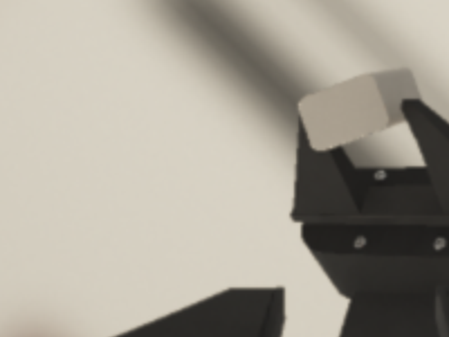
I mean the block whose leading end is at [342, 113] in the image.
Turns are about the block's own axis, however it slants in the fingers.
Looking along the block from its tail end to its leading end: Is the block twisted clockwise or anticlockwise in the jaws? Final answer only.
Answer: Clockwise

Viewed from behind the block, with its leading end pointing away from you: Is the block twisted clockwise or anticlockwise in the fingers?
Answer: Clockwise

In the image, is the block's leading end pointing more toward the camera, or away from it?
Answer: Toward
